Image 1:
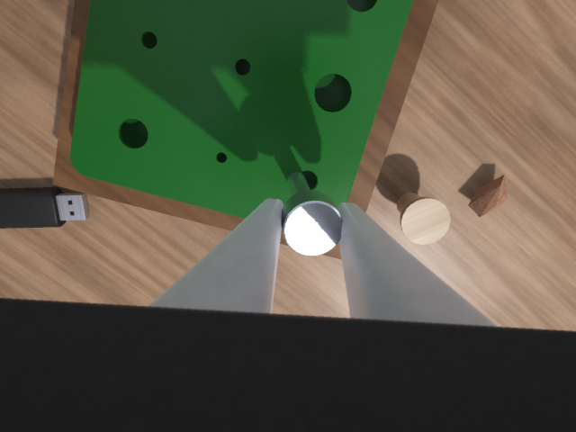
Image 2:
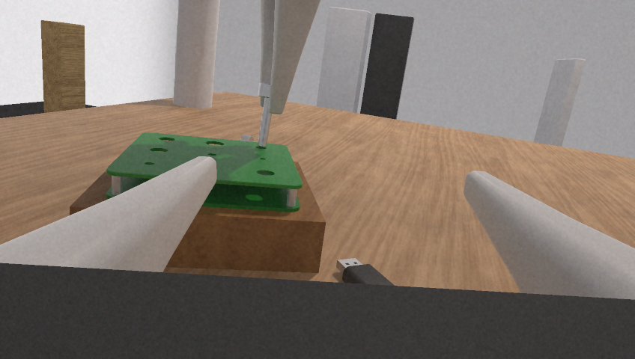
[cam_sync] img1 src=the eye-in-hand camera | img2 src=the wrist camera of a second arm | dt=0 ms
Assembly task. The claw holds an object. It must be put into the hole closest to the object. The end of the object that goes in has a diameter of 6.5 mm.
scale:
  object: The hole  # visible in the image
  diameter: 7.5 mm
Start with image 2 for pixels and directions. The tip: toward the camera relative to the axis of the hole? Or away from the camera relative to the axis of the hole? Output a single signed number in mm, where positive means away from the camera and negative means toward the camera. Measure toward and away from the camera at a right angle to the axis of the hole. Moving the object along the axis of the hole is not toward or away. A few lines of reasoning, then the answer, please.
Image 2: tip at [261, 146], hole at [260, 147]
Image 1: tip at [296, 180], hole at [307, 181]
Let g be the gap along the axis, d the offset away from image 2's camera, and s the offset to the right in image 2
s ≈ 0.6 mm
In image 2 it looks 0.7 mm out along the axis: 0.97 g + 0.22 d = 0.7
In image 1 it looks -3.7 mm across the axis (right is positive): 0.87 d - 0.49 s = -3.7
Solving: g = 1.6 mm, d = -3.9 mm
=> -3.9

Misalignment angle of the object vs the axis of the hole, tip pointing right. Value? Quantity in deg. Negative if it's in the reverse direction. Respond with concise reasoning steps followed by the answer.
Tip at [261, 146]
30 mm back along its center line: [268, 103]
If it were straight, that would be at [266, 103]
The difference has a component of 2.7 px right
At about 1.49 px/mm, that's 2.7 / 1.49 = 1.8 mm
Its tail end leans asin(1.8 / 30) = 3° that way, so its tip points left
=> -3

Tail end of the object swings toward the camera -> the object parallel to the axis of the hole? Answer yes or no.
yes
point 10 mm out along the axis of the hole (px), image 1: [308, 187]
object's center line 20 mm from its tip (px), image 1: [303, 199]
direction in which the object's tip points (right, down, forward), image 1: [-0.09, -0.39, 0.92]
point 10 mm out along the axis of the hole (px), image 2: [262, 133]
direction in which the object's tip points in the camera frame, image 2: [-0.18, 0.97, 0.15]
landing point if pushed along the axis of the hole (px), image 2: [261, 148]
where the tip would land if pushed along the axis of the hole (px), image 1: [296, 179]
